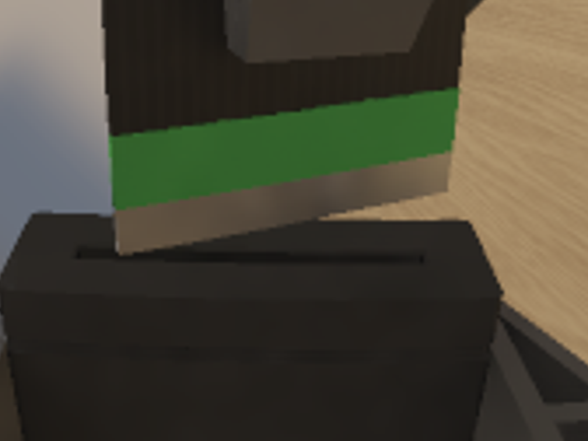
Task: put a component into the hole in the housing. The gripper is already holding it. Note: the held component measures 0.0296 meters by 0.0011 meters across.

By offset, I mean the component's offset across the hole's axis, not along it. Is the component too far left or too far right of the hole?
right
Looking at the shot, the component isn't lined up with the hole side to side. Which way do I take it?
Left
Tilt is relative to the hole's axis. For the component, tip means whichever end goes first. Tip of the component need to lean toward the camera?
Yes
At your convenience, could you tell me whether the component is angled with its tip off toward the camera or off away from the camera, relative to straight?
Away
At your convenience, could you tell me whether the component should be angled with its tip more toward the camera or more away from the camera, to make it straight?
Toward
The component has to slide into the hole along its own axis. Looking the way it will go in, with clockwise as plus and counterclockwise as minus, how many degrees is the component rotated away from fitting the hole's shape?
-21°
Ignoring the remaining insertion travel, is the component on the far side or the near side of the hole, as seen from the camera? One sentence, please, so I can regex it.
It is on the near side.
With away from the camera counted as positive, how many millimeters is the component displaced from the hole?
-2 mm
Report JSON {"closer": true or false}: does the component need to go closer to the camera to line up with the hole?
{"closer": false}
